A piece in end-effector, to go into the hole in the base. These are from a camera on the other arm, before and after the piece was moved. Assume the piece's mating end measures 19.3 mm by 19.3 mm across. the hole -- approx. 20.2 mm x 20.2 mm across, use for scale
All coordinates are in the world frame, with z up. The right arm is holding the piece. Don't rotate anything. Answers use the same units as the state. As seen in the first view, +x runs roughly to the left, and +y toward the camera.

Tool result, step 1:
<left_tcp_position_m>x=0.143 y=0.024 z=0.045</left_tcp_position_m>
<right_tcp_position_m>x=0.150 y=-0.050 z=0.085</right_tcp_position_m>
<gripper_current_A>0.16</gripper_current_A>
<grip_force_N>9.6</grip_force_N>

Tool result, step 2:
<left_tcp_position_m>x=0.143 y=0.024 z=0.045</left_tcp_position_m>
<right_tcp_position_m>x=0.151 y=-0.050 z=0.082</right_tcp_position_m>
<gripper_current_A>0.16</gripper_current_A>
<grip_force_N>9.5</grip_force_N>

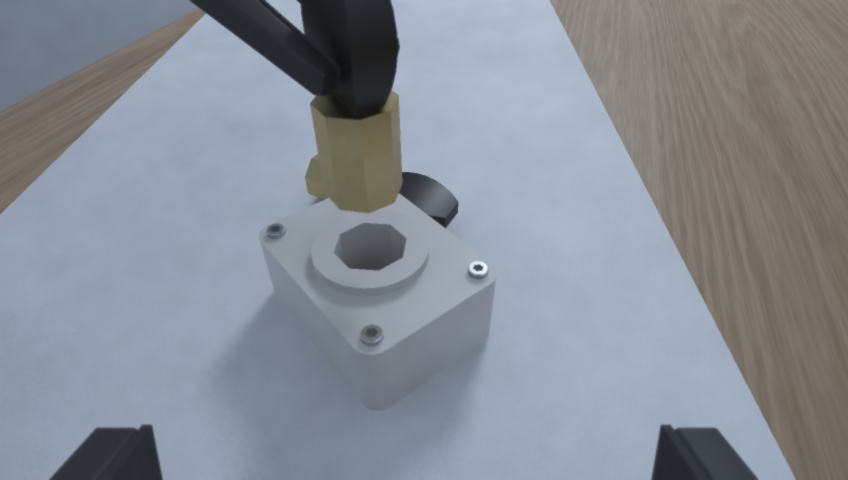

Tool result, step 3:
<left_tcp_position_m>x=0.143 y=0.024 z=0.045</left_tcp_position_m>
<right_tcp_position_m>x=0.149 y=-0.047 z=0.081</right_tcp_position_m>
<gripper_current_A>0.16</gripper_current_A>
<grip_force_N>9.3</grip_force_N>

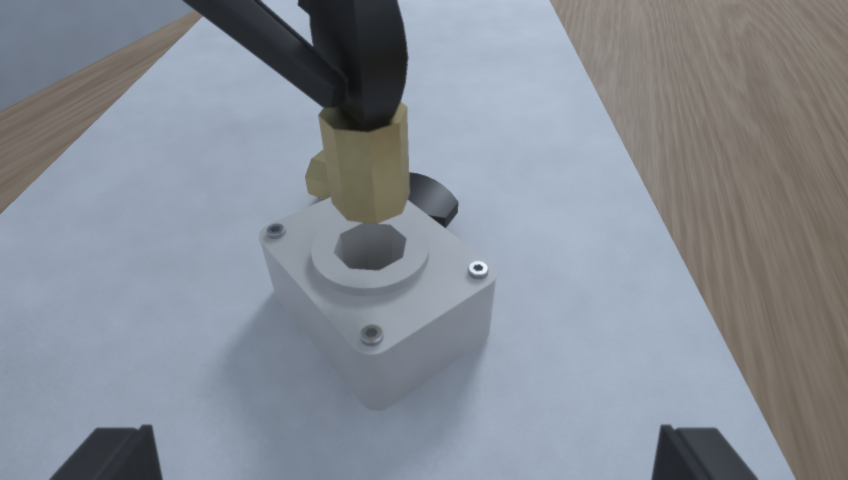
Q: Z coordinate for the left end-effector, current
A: 0.045 m

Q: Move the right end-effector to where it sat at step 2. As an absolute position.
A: x=0.151 y=-0.050 z=0.082

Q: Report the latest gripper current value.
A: 0.16 A
